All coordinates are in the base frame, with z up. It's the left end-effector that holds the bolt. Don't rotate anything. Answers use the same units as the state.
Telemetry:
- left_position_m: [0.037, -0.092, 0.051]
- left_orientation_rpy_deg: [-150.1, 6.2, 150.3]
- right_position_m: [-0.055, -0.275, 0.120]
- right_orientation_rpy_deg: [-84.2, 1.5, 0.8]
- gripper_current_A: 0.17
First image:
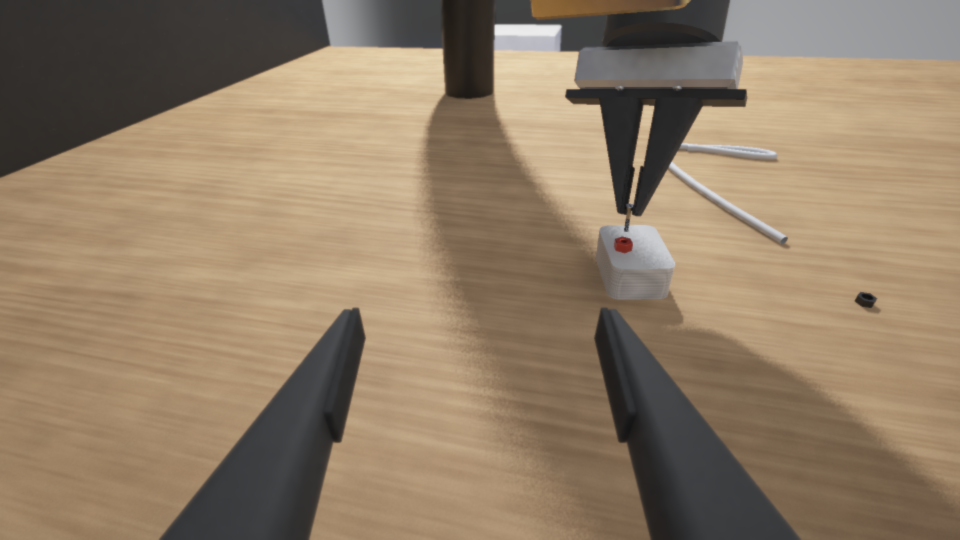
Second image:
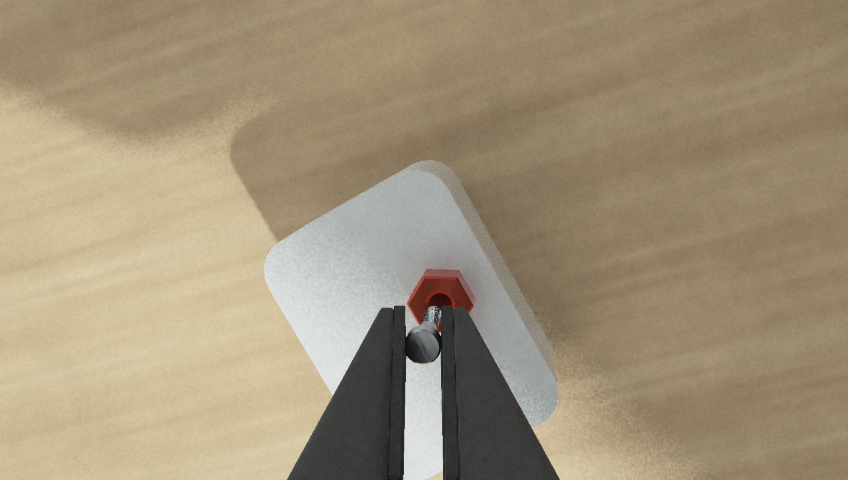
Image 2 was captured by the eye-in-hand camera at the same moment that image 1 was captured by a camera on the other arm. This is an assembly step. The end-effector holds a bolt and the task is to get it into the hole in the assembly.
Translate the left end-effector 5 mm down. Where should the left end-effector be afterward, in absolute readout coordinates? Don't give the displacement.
[0.037, -0.092, 0.046]
